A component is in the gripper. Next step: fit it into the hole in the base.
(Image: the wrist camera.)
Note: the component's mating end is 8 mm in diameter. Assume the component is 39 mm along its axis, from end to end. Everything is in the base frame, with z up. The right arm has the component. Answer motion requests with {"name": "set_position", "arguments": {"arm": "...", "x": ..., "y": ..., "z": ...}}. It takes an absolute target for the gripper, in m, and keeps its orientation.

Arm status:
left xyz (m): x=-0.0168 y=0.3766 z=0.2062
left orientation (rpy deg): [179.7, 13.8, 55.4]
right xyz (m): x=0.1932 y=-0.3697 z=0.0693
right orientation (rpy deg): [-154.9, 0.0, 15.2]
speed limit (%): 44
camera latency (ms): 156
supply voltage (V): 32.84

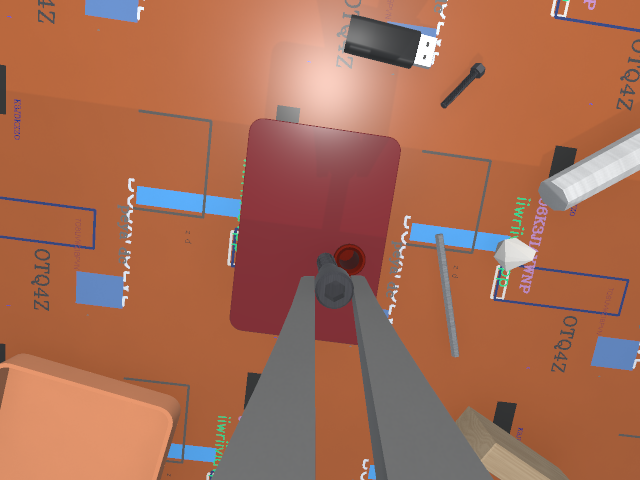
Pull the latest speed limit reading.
44%
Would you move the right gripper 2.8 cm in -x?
{"name": "set_position", "arguments": {"arm": "right", "x": 0.1652, "y": -0.3697, "z": 0.0693}}
